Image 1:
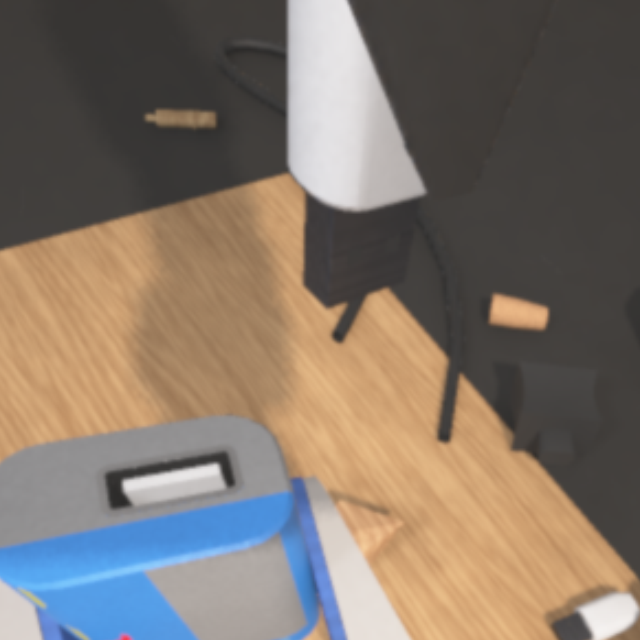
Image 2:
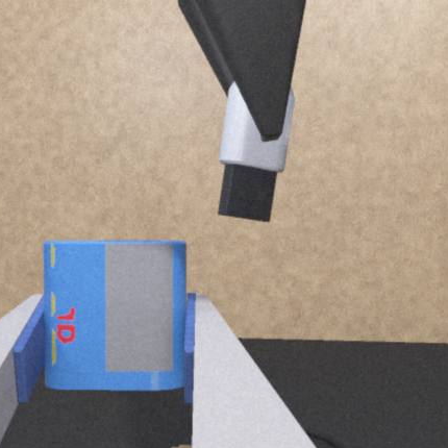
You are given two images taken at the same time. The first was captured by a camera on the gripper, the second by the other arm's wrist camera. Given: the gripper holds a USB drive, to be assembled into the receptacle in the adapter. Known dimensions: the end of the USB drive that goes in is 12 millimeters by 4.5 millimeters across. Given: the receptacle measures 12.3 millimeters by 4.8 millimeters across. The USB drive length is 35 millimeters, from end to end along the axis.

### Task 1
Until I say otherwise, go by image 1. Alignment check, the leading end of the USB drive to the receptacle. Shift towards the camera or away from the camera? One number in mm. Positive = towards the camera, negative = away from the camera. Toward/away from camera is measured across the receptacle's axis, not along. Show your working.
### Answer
Image 1: leading end at [355, 284], receptacle at [171, 479]
Image 2: leading end at [243, 218], receptacle at [131, 240]
Let g be the gap along the axis, d the offset away from image 1's camera, and s the offset to the right in image 1
s ≈ 24.1 mm
In image 1 it looks 12.8 mm out along the axis: 0.63 g + 0.75 d - 0.21 s = 12.8
In image 2 it looks 5.2 mm out along the axis: 1.0 g + 0.02 d = 5.2
Solving: g = 4.8 mm, d = 19.8 mm
Answer: 19.8
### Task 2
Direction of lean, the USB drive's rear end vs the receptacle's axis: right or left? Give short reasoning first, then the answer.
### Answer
Leading end at [355, 284]
10 mm back along its center line: [364, 196]
If it were straight, that would be at [351, 196]
The difference has a component of 13.9 px right
At about 9.65 px/mm, that's 13.9 / 9.65 = 1.4 mm
Its rear end leans asin(1.4 / 10) = 8° that way, so its leading end points left
Answer: Right
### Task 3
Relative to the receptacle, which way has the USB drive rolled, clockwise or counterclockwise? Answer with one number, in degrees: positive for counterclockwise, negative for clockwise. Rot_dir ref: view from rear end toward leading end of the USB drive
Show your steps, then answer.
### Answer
Across its leading end, its midline runs from [313, 299] to [393, 271]
Matched to the receptacle, that would run from [303, 283] to [403, 285]
So it's rolled about 24° counterclockwise
Answer: 24
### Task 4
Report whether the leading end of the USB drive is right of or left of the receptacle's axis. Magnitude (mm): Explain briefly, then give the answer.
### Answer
Leading end at [355, 284], receptacle at [171, 479]
Gap along the axis ≈ 4.9 mm
Pushed straight in, it lands at [357, 319]
Its miss has a component of 216.6 px right
Scale that way ≈ 8.98 px/mm
Offset = 216.6 / 8.98 = 24.1 mm
Answer: Right, 24.1 mm
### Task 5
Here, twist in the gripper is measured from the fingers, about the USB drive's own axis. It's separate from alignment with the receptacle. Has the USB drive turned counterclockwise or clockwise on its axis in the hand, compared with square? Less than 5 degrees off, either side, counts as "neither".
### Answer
Counterclockwise
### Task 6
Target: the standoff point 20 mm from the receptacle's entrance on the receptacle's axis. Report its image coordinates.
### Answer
[81, 315]
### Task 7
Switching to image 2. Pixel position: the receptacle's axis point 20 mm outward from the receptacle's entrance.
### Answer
[130, 145]
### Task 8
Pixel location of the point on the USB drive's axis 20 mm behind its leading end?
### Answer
[256, 134]
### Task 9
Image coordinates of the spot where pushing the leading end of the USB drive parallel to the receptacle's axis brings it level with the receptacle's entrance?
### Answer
[243, 239]
